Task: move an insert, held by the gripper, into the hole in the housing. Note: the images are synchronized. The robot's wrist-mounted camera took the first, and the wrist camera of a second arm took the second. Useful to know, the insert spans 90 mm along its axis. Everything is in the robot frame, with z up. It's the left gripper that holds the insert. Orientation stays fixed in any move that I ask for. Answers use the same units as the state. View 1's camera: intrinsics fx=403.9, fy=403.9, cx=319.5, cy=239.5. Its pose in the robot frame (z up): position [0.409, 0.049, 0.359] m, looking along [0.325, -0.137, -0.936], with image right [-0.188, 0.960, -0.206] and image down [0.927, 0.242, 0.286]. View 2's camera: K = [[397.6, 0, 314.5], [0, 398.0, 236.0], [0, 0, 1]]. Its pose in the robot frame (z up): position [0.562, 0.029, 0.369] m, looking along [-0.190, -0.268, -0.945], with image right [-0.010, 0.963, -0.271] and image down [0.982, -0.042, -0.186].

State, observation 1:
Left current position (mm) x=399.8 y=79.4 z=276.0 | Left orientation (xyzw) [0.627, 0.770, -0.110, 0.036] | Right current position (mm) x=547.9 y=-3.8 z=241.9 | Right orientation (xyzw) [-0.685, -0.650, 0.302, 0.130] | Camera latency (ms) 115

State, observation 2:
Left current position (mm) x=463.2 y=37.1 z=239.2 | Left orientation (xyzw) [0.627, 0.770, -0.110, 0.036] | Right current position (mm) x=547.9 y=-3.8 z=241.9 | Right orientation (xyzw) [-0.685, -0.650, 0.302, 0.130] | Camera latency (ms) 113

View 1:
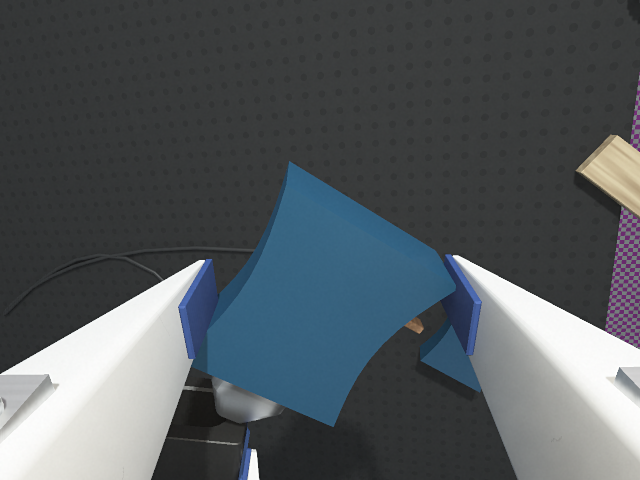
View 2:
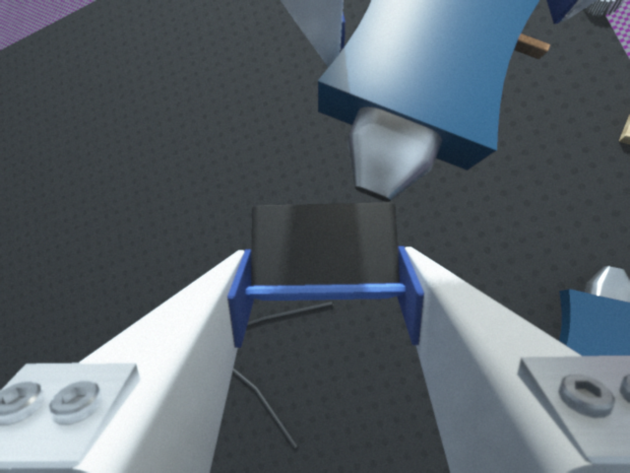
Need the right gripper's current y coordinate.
-3.8 mm
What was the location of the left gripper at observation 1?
x=399.8 y=79.4 z=276.0
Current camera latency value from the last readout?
113 ms
